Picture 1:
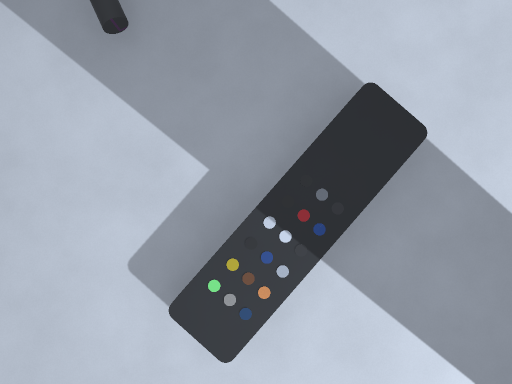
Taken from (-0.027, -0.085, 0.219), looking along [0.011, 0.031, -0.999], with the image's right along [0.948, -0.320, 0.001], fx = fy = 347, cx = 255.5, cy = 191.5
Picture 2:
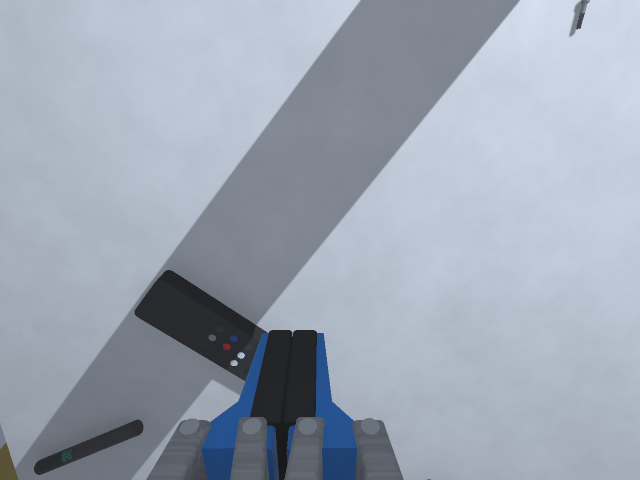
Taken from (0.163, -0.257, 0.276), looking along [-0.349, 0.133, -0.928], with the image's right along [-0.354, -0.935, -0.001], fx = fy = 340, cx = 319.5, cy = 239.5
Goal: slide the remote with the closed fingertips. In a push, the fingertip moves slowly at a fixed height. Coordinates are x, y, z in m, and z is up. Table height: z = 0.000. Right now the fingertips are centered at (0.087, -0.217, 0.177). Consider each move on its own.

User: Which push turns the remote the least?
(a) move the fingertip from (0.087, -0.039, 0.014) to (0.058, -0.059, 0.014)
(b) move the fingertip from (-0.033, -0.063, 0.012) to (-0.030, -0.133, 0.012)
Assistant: (a)

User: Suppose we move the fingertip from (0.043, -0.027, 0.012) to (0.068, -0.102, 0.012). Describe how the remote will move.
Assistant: It slides, and turns clockwise by about 35° (seen from above).

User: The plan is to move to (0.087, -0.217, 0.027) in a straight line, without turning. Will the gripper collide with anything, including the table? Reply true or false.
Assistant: false

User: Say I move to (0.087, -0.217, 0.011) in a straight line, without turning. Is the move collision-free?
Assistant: Yes
